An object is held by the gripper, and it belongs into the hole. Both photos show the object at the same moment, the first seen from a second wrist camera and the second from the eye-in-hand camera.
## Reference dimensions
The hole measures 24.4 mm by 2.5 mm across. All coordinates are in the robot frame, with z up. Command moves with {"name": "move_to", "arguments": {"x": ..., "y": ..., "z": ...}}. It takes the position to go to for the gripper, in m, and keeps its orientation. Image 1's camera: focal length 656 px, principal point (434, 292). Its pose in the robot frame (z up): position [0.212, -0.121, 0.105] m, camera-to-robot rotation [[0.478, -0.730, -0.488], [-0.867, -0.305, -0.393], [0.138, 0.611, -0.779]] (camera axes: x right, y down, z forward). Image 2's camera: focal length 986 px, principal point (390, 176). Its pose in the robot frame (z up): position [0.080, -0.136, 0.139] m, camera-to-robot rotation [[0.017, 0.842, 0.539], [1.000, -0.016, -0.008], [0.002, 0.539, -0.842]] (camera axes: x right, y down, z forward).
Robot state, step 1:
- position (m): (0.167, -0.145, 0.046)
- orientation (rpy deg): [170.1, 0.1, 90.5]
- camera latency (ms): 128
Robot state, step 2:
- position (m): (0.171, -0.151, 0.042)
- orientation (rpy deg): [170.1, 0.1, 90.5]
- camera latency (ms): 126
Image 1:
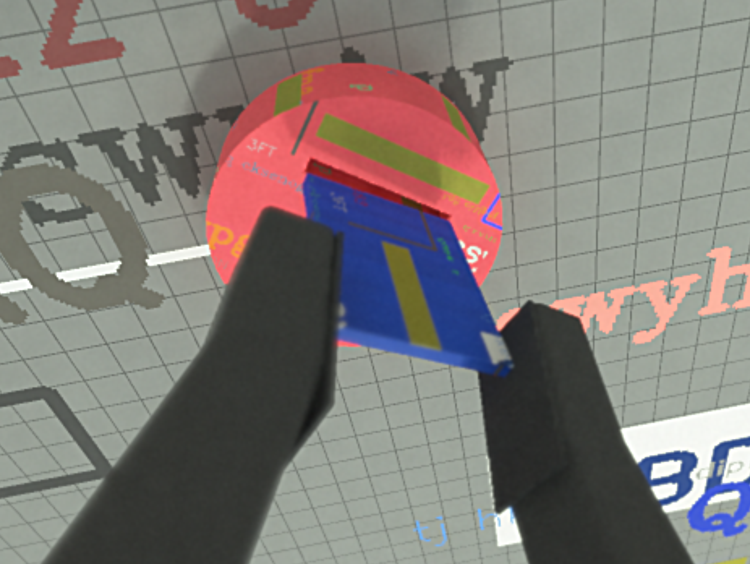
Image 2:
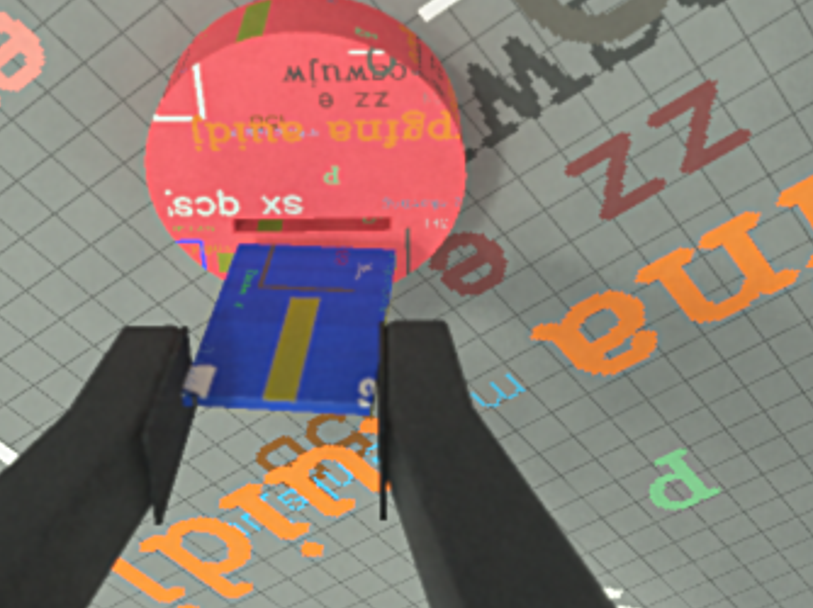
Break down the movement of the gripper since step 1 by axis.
(0.004, -0.006, -0.004)
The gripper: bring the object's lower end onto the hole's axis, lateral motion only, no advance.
{"name": "move_to", "arguments": {"x": 0.170, "y": -0.152, "z": 0.042}}
